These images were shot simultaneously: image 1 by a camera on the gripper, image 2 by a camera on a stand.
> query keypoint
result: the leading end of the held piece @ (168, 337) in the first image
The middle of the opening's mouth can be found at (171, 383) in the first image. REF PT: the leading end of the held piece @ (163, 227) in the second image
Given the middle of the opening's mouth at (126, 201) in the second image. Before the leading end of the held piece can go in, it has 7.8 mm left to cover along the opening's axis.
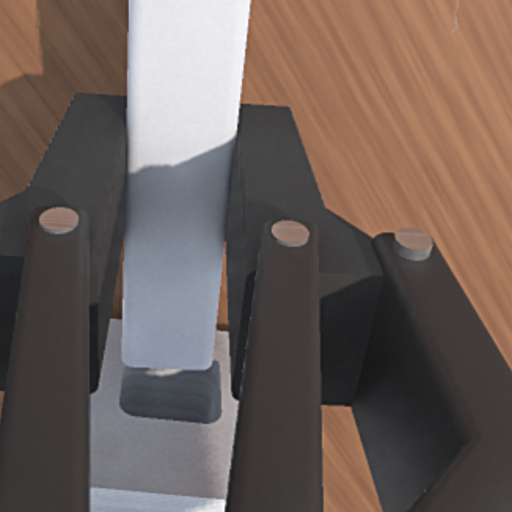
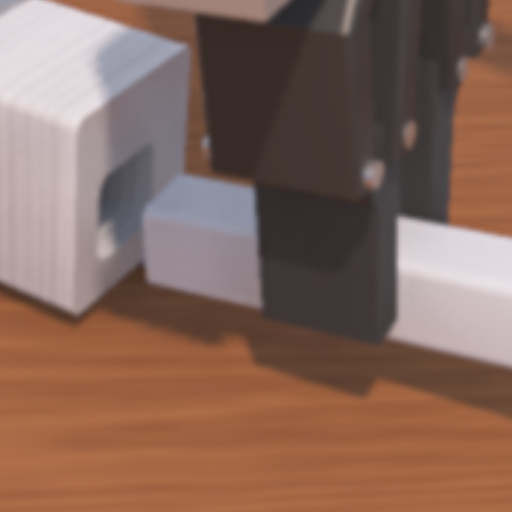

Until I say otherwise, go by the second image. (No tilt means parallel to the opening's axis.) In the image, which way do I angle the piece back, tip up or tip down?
Tip up
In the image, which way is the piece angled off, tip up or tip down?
Tip down
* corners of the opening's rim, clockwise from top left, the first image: (126, 344), (219, 355), (222, 425), (117, 414)
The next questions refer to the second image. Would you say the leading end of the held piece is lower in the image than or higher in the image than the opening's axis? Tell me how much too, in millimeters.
lower, 2 mm
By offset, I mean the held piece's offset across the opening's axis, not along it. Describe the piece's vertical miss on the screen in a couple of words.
Too far down
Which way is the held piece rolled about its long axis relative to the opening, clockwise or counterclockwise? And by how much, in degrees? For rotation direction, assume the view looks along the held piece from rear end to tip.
0.0°
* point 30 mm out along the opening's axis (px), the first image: (193, 255)
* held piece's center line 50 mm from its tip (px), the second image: (404, 279)
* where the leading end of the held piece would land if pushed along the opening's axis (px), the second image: (130, 214)
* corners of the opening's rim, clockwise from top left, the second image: (99, 180), (155, 138), (151, 221), (96, 265)
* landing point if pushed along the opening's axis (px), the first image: (163, 368)
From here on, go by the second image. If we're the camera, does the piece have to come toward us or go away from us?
toward us
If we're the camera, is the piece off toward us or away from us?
away from us
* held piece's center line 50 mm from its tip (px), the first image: (182, 118)
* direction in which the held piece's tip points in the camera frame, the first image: [-0.08, 0.87, 0.49]
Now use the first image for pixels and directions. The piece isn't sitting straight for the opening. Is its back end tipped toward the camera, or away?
Toward
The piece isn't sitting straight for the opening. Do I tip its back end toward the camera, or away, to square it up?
Away
